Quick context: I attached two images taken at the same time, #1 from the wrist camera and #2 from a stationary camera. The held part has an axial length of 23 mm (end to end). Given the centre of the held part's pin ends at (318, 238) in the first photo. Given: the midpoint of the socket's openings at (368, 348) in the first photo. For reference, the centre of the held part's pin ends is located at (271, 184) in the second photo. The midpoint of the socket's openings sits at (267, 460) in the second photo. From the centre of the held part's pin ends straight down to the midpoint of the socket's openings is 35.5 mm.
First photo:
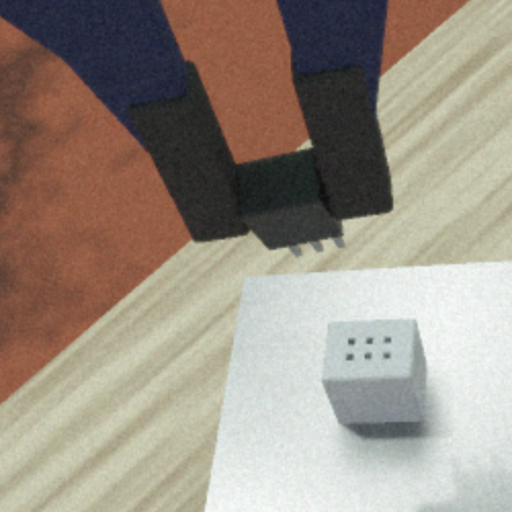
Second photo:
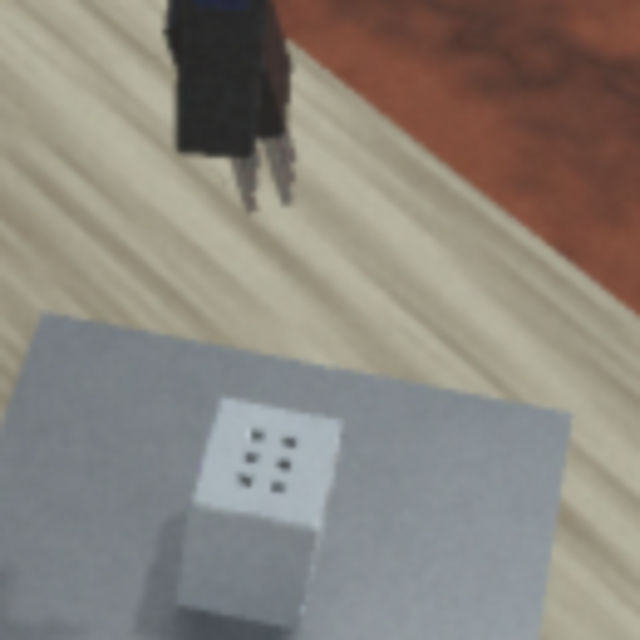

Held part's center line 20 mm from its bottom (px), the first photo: (282, 189)
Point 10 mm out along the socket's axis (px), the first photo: (358, 316)
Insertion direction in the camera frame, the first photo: [0.18, 0.47, 0.86]
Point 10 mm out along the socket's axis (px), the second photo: (278, 391)
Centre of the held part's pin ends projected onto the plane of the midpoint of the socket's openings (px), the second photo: (234, 446)
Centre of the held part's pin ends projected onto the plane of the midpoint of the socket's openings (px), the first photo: (361, 365)

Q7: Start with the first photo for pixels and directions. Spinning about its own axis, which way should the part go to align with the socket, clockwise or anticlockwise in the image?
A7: It should go clockwise.

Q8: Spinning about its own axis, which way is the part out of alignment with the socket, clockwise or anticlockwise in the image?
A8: It's out anticlockwise.

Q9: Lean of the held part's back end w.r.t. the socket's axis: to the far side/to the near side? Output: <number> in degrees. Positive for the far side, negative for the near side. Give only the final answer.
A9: -20

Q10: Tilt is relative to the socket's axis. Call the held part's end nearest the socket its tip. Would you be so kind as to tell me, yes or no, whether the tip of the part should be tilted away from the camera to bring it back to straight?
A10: No

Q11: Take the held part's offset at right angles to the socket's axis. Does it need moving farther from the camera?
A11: Yes.

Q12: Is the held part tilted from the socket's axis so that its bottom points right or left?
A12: Right

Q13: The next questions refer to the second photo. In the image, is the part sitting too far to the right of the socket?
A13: No

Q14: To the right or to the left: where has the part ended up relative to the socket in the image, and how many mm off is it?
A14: To the left, 3.6 mm
